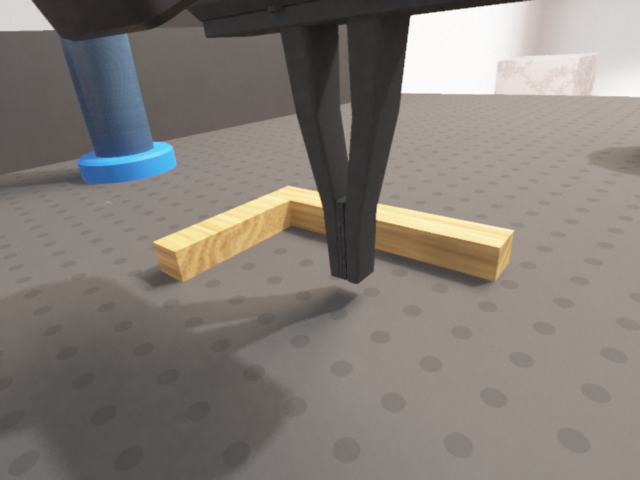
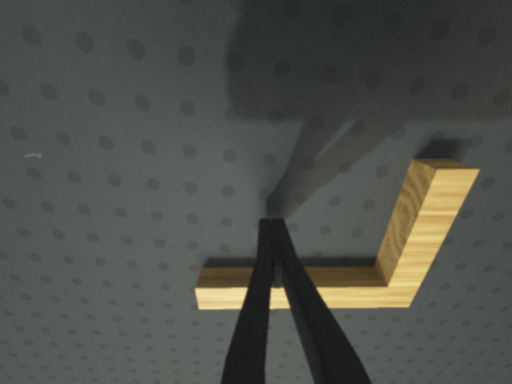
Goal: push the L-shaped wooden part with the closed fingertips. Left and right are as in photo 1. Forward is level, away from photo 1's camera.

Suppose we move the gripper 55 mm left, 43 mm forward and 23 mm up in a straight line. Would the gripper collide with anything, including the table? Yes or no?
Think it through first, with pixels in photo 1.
Path of the gripper's tip: (352, 272) to (236, 197)
Height above the table: 10 mm to 33 mm
Nothing is in the way.
Answer: No
